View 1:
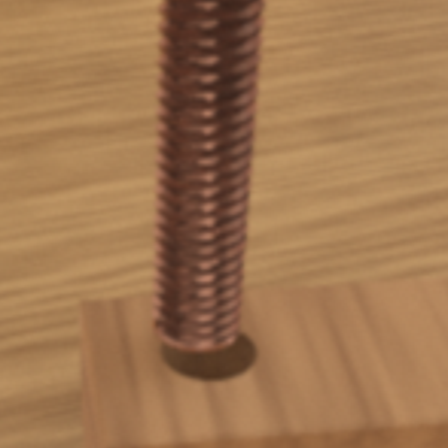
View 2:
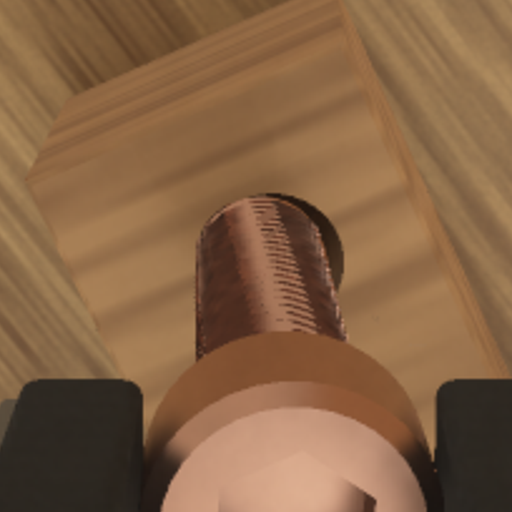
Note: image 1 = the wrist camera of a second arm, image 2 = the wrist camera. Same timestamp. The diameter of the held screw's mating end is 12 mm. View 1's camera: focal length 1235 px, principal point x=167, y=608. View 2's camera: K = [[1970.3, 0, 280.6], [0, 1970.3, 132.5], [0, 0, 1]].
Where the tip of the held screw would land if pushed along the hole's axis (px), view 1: x=194, y=353
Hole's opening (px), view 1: x=208, y=351
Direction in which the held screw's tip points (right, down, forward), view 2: [-0.04, -0.21, 0.98]
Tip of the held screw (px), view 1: x=195, y=328
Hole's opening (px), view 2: x=272, y=262
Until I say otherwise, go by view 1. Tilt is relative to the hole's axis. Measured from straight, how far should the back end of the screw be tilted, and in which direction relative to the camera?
3°, toward the camera
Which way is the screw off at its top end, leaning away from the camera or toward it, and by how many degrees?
Away from the camera, 3°
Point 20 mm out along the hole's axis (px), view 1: x=217, y=220
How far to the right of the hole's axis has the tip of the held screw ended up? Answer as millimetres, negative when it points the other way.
-1.9
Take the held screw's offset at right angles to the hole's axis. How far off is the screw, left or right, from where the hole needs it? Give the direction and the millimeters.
1.9 mm left
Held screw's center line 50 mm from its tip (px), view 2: x=285, y=466
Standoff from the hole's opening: 4.1 mm
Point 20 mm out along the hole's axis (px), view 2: x=271, y=332
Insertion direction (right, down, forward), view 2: [0.00, -0.22, 0.97]
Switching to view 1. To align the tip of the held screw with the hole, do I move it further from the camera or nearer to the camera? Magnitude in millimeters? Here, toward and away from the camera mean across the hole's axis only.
Further, 0.7 mm
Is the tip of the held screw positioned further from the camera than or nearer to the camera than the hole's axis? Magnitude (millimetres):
Nearer, 0.7 mm
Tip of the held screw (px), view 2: x=260, y=257
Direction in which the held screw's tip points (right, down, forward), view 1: [-0.03, 0.69, 0.72]
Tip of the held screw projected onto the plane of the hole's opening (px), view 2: x=260, y=244
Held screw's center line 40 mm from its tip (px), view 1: x=211, y=17
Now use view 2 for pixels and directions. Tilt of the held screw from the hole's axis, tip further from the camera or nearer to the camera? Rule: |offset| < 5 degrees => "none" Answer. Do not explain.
none
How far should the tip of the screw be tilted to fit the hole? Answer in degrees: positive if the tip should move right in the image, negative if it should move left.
+2°
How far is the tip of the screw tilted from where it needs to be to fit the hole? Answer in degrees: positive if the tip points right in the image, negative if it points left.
-2°
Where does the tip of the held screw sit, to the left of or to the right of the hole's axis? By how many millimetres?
Left, 1.2 mm
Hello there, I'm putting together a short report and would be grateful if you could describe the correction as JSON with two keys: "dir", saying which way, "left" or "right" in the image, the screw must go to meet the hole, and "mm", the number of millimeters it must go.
{"dir": "right", "mm": 1.2}
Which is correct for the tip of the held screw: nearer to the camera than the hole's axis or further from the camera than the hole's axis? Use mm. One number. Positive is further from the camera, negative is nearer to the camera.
-1.7
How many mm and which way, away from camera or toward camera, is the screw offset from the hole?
1.7 mm toward the camera.
